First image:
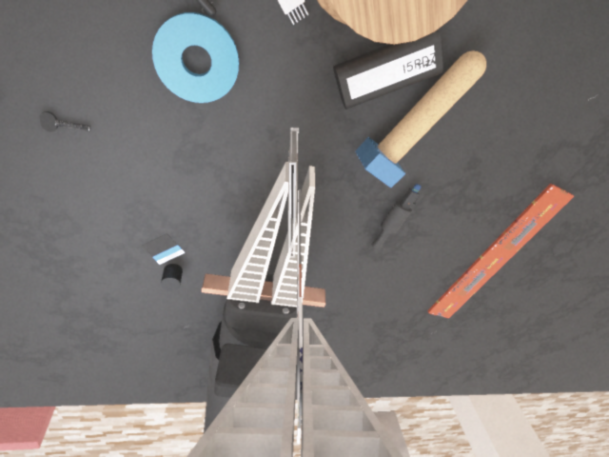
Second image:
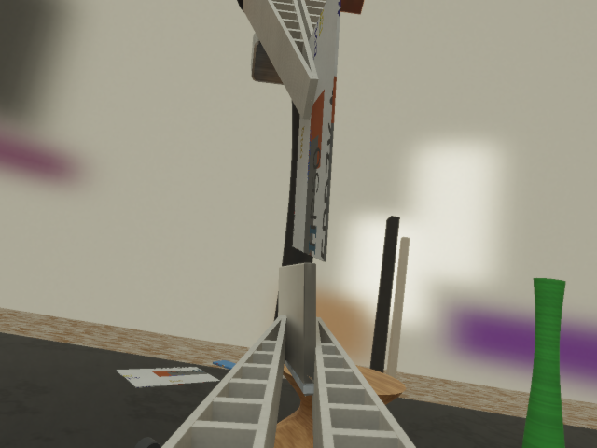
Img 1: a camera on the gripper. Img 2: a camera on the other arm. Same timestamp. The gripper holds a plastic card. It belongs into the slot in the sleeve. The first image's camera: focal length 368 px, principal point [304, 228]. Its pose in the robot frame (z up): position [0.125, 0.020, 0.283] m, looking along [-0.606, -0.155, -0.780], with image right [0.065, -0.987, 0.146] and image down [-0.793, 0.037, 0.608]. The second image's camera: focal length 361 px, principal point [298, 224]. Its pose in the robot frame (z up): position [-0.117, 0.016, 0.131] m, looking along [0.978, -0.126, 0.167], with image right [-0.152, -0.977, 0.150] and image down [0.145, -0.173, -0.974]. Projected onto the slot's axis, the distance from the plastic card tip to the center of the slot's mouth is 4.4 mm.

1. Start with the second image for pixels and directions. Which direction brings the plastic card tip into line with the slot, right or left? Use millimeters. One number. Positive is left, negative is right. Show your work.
Tip at [306, 253], slot at [293, 265]
Gap along the axis ≈ 4.4 mm
Pushed straight in, it lands at [306, 264]
Its miss has a component of 12.1 px right
Scale that way ≈ 2.65 px/mm
Offset = 12.1 / 2.65 = 4.6 mm
Final answer: 4.6

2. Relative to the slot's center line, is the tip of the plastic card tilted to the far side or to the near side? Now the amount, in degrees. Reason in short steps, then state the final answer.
Tip at [306, 253]
50 mm back along its center line: [313, 117]
If it were straight, that would be at [306, 124]
The difference has a component of 8.4 px to the near side
At about 1.12 px/mm, that's 8.4 / 1.12 = 7.5 mm
Its rear end leans asin(7.5 / 50) = 9° that way, so its tip points to the far side
Final answer: Far side, 9°

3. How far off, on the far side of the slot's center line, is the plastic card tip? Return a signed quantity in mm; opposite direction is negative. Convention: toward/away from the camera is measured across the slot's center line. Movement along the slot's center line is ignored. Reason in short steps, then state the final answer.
The second image: tip at [306, 253], slot at [293, 265]
The first image: tip at [298, 231], slot at [292, 214]
Let g be the gap along the axis, d the offset away from the second image's camera, and s the offset to the right in the second image
s ≈ 4.6 mm
In the second image it looks 4.5 mm out along the axis: 1.0 g - 0.03 d = 4.5
In the first image it looks 7.9 mm out along the axis: 0.58 g - 0.8 d + 0.13 s = 7.9
Solving: g = 4.3 mm, d = -6.0 mm
Final answer: -6.0

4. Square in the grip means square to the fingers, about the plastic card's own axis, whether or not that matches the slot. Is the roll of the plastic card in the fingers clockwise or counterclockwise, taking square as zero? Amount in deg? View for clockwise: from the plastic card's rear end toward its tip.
0°

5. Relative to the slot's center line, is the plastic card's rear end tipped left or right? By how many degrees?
Right, 3°

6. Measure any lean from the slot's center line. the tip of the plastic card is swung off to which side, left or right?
left
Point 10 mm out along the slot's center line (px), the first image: [291, 227]
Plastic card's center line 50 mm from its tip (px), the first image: [299, 323]
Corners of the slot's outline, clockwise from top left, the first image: [291, 166], [293, 167], [293, 254], [290, 254]
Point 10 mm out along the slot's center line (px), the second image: [294, 239]
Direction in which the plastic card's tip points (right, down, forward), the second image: [-0.06, 1.00, 0.01]
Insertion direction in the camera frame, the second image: [-0.01, 0.99, -0.14]
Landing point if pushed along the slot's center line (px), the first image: [298, 225]

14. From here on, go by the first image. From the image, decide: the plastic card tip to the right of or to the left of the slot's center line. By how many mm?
Right, 3.4 mm

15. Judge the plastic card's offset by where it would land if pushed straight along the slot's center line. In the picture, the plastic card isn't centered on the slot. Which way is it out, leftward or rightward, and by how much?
Rightward, 3.4 mm
